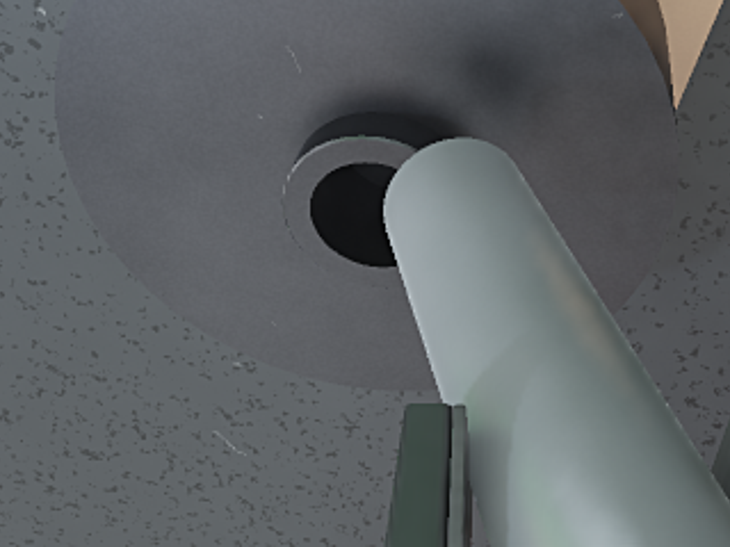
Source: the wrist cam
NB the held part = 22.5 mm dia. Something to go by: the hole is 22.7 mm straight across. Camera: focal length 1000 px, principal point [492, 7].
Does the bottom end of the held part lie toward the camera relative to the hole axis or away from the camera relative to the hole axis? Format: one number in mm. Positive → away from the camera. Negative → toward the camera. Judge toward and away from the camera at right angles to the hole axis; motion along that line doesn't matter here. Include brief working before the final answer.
Tip at [455, 203], hole at [374, 216]
Gap along the axis ≈ 10.9 mm
Pushed straight in, it lands at [464, 162]
Its miss has a component of 75.7 px toward the camera
Scale that way ≈ 4.71 px/mm
Offset = 75.7 / 4.71 = 16.1 mm
Answer: -16.1

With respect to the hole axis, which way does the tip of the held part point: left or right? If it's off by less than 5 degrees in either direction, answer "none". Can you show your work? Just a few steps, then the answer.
Tip at [455, 203]
50 mm back along its center line: [558, 422]
If it were straight, that would be at [392, 482]
The difference has a component of 141.5 px right
At about 9.0 px/mm, that's 141.5 / 9.0 = 15.7 mm
Its back end leans asin(15.7 / 50) = 18° that way, so its tip points left
Answer: Left

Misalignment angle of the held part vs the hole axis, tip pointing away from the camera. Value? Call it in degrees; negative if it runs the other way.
14
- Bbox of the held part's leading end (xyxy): [384, 138, 523, 267]
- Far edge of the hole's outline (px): [361, 264]
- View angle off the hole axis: 41 degrees
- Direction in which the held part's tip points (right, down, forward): [-0.26, -0.30, 0.92]
